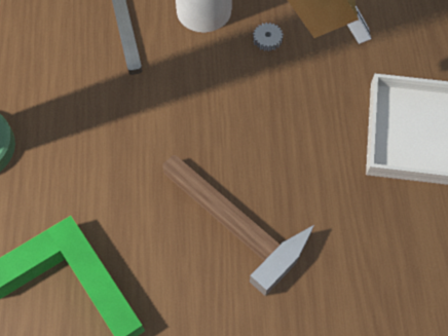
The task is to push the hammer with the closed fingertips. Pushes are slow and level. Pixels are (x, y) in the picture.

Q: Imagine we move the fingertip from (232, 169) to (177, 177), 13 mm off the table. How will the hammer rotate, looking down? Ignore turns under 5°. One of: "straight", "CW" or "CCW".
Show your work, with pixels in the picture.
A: In the picture, it goes mostly left.
The center of mass is at (273, 256).
The push's line passes above the center of mass.
Pushing left, above the center of mass, turns it counterclockwise.
Answer: CCW
